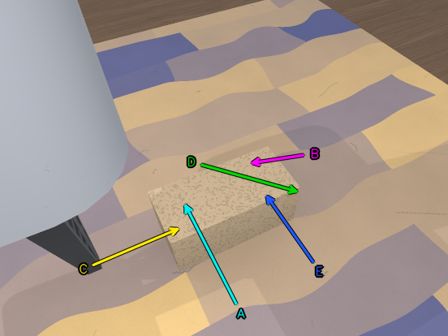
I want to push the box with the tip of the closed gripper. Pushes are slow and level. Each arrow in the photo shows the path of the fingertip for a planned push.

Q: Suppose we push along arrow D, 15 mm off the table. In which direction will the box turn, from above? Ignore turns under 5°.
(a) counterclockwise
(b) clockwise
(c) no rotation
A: b
